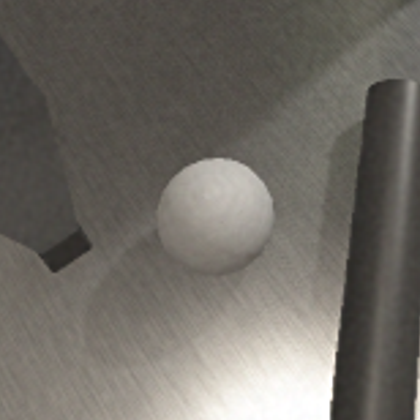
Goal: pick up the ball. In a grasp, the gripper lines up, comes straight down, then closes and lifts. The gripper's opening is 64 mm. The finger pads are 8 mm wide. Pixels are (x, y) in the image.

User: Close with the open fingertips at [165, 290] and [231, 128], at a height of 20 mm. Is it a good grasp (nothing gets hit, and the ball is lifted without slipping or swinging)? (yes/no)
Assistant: yes
